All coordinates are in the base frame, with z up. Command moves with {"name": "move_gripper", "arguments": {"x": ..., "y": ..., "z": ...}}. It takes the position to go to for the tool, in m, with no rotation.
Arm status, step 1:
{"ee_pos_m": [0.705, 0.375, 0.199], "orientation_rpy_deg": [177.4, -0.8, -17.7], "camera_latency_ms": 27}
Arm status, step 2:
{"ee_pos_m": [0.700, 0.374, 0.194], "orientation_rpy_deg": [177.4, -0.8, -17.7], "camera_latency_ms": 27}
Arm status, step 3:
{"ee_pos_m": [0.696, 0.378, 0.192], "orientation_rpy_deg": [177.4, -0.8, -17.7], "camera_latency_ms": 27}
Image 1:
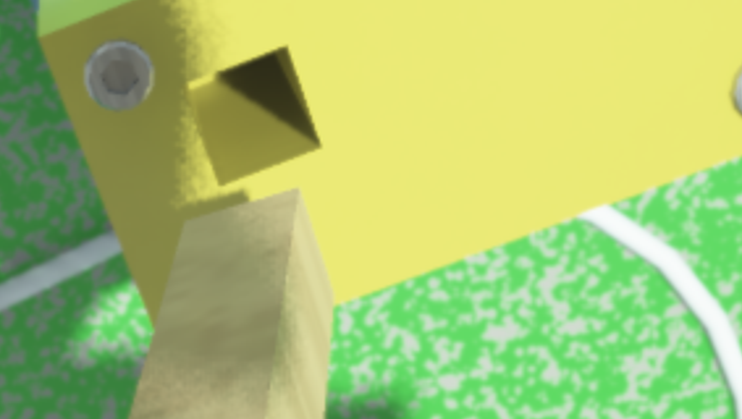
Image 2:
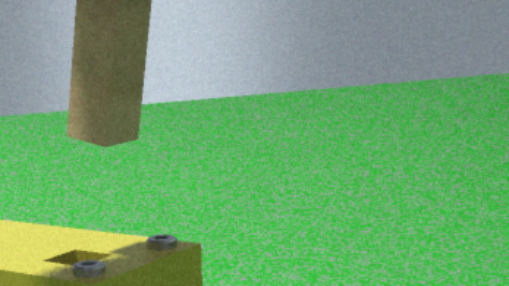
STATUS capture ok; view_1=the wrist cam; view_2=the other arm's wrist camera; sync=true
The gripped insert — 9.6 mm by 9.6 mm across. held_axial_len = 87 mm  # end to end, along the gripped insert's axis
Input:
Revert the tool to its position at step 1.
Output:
{"name": "move_gripper", "arguments": {"x": 0.705, "y": 0.375, "z": 0.199}}
